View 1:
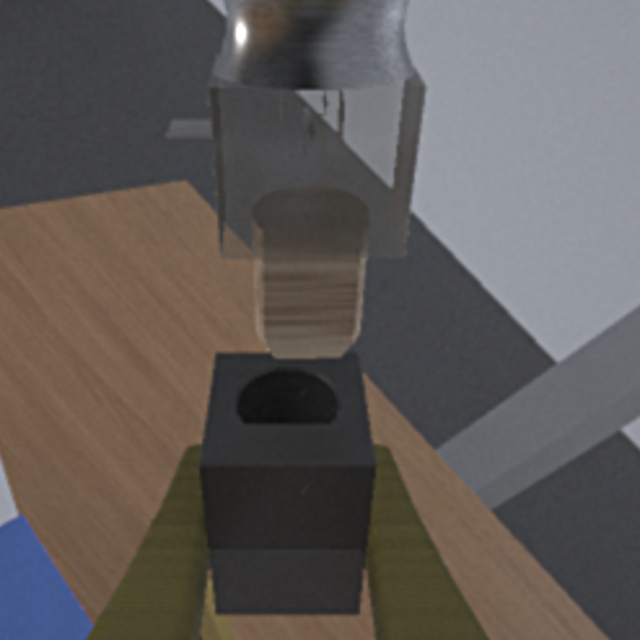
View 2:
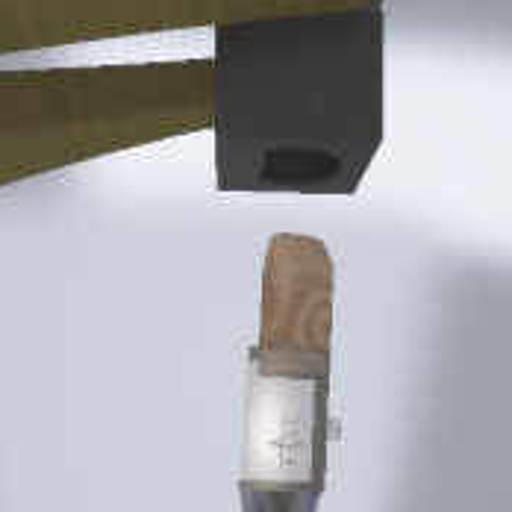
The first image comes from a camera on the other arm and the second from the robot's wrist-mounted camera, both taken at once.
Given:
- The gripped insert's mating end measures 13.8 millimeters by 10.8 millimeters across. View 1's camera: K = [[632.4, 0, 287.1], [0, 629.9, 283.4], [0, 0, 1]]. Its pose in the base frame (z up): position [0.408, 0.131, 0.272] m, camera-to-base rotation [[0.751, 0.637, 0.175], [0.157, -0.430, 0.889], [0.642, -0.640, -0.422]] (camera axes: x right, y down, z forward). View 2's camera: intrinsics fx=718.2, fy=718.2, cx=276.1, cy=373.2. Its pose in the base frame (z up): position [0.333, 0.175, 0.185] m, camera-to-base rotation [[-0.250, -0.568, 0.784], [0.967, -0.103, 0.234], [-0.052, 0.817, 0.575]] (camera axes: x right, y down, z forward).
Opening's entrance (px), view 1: (287, 400)
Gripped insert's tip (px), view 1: (307, 343)
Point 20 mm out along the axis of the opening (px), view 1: (287, 286)
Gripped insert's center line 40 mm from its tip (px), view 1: (315, 39)
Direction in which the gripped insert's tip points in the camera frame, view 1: [0.00, 0.82, 0.58]
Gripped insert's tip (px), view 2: (290, 242)
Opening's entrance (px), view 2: (292, 168)
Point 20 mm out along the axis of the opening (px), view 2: (291, 299)
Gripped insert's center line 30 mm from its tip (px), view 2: (281, 438)
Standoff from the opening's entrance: 11 mm
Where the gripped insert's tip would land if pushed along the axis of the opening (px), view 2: (290, 174)
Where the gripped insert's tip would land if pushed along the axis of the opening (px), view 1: (306, 400)

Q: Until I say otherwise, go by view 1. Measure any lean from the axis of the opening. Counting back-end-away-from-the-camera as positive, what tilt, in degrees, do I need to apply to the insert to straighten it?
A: 2.1 degrees

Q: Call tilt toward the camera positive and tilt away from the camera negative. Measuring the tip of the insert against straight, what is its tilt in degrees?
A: -2.1°
